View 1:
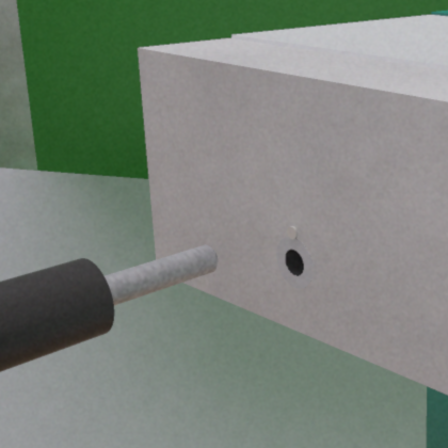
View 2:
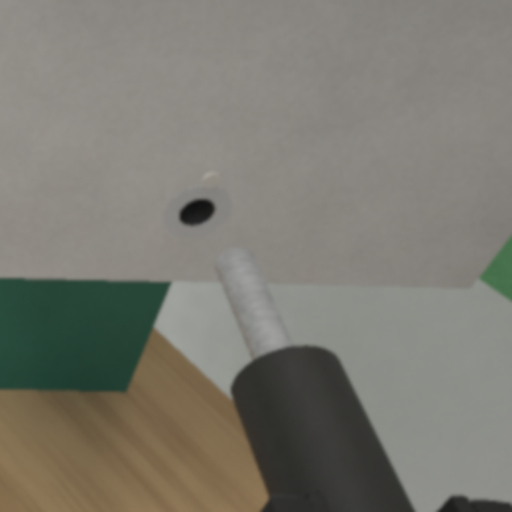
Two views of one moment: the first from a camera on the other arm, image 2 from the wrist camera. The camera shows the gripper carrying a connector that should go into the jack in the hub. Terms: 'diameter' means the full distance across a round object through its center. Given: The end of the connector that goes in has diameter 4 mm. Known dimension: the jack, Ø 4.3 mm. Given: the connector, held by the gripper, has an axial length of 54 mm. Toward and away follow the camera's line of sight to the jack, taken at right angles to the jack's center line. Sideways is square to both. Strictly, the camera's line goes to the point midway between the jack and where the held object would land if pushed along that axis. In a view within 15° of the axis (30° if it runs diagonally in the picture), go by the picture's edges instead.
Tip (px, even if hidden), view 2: (232, 258)
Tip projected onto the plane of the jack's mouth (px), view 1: (287, 232)
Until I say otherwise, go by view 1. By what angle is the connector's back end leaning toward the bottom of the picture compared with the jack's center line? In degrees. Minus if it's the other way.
-1
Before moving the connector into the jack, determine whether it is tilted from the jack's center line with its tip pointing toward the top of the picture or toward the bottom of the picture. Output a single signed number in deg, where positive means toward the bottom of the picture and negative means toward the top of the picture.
1
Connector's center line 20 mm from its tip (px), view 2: (292, 396)
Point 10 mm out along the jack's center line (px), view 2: (218, 265)
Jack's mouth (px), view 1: (294, 262)
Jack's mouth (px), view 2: (196, 212)
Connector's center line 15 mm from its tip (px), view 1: (114, 289)
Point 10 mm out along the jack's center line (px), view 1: (242, 282)
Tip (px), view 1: (211, 257)
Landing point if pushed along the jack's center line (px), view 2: (198, 180)
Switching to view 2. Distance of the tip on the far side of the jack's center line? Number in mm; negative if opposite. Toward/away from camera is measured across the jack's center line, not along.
-4.6
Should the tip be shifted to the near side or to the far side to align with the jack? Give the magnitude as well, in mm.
4.6 mm to the far side
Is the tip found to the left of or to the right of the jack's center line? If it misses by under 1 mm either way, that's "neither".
Right
